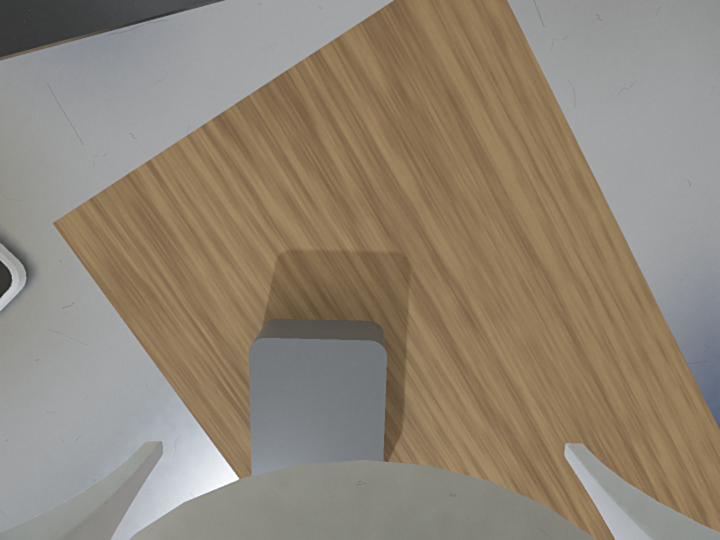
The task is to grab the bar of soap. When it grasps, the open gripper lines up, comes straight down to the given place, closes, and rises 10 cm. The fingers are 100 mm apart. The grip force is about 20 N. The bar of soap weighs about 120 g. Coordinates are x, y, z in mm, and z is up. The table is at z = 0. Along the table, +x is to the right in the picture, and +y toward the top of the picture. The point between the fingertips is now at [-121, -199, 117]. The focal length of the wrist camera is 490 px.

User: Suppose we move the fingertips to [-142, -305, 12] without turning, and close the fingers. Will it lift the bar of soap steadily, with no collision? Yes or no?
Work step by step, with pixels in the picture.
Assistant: Open fingertips: [221, 521] and [420, 522]
Their height above the table: 12 mm
Way in: clear.
Between the pads: nothing. They close 7 mm to the side of it.
Answer: No

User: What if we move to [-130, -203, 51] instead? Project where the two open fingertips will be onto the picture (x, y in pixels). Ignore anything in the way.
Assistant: [209, 361] and [471, 362]

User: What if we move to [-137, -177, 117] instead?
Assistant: [90, 367] and [506, 368]

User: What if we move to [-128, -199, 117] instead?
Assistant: [133, 447] and [535, 449]

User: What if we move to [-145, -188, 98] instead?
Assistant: [102, 374] and [454, 376]
